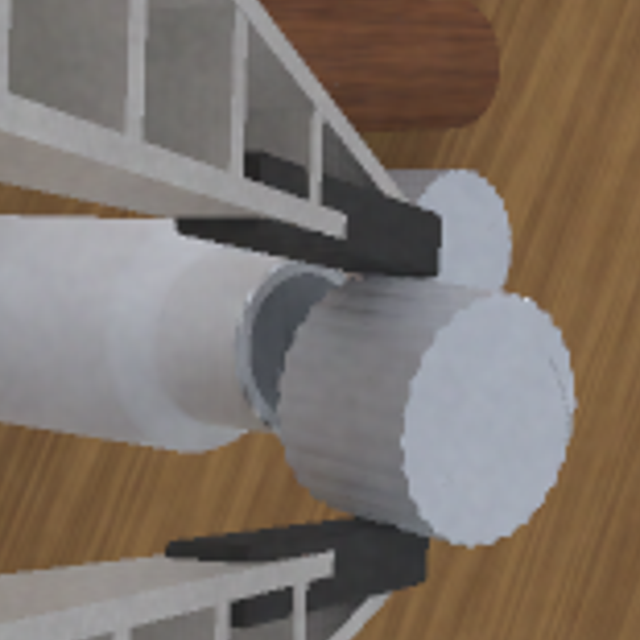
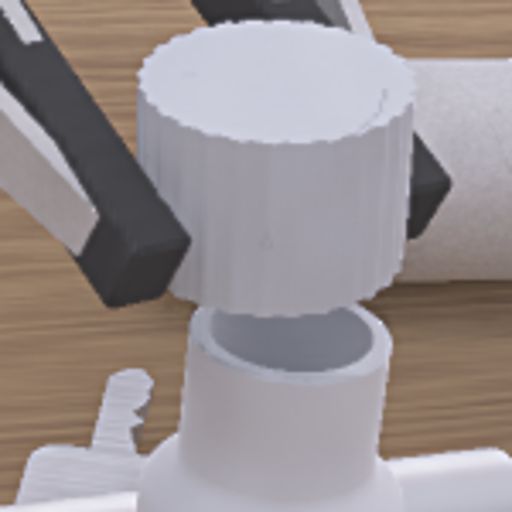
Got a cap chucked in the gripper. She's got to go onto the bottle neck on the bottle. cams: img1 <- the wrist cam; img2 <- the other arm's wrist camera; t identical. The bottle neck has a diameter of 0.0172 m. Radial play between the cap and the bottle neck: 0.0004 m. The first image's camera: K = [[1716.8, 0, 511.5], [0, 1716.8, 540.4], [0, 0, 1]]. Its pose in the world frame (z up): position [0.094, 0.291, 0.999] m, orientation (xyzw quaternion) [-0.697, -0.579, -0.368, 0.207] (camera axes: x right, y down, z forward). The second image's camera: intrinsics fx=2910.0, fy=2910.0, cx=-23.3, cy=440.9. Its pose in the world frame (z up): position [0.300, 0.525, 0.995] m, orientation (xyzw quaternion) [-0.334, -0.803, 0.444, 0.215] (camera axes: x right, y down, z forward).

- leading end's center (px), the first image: (368, 393)
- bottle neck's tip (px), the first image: (306, 347)
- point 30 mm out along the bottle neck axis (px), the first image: (547, 371)
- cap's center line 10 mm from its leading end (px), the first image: (446, 411)
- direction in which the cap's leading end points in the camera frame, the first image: [-0.74, -0.21, 0.63]
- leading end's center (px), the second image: (268, 248)
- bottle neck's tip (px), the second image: (290, 331)
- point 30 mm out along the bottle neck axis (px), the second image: (330, 2)
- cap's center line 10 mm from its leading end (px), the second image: (273, 141)
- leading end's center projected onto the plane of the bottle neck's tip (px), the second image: (258, 341)
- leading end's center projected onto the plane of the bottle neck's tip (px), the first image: (304, 386)
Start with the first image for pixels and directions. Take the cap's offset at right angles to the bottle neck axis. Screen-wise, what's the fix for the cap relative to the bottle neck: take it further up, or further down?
Take it further up on the screen.
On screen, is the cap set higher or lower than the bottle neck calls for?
lower
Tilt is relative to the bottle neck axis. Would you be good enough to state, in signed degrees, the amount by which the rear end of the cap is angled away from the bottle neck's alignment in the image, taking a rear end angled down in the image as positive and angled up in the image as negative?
+4°
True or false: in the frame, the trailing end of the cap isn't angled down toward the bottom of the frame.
False
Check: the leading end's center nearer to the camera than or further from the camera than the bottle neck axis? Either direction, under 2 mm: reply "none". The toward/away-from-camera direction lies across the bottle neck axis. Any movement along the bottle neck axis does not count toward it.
none
